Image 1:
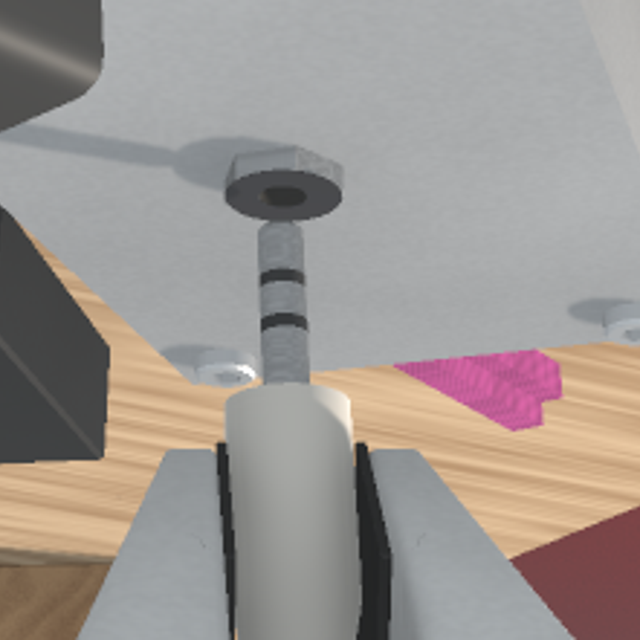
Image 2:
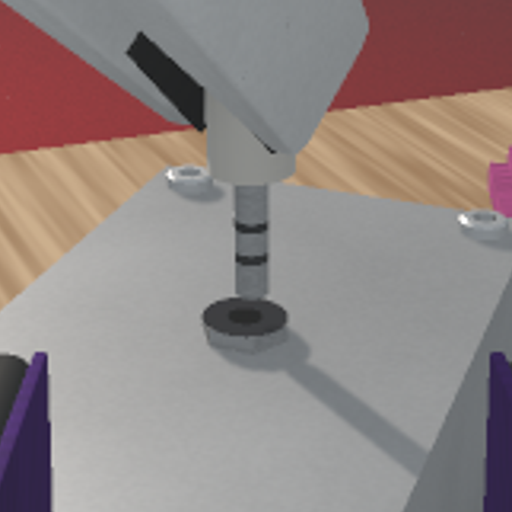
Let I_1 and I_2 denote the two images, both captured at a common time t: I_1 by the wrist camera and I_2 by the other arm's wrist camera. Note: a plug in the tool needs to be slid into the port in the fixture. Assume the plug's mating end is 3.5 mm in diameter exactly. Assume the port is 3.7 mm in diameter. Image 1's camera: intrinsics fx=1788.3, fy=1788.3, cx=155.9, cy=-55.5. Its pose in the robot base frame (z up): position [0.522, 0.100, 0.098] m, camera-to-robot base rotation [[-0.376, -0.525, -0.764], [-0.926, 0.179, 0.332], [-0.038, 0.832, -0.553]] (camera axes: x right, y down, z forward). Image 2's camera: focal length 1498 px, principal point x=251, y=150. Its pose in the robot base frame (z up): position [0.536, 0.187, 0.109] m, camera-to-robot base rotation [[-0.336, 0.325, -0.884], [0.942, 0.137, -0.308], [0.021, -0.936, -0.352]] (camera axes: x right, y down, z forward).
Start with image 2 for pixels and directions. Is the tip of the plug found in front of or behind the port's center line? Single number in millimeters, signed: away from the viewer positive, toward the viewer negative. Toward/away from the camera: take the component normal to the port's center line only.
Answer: 0
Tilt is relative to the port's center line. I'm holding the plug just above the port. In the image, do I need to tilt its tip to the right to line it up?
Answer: No
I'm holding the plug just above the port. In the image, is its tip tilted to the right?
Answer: Yes
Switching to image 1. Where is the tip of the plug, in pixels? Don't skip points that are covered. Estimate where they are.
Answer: x=279, y=226
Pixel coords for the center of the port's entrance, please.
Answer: x=283, y=196
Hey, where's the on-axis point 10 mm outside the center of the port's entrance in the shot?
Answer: x=283, y=319
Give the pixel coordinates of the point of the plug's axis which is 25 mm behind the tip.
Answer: x=293, y=560
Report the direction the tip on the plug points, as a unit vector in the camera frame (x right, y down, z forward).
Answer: [0.00, -0.83, 0.55]
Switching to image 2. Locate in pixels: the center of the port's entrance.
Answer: x=245, y=316
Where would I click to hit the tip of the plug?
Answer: x=252, y=296
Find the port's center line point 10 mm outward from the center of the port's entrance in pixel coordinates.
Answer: x=247, y=228
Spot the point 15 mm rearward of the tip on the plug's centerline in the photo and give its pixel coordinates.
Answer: x=251, y=160
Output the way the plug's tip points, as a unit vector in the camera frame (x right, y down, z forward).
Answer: [0.01, 0.94, 0.33]
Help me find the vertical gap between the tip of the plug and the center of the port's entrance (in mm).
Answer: 2 mm
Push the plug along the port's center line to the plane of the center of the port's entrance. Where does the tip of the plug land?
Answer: x=251, y=314
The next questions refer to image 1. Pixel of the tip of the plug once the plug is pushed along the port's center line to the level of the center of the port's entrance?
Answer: x=279, y=200
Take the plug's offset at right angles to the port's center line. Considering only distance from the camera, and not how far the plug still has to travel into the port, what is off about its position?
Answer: It is too far from the camera
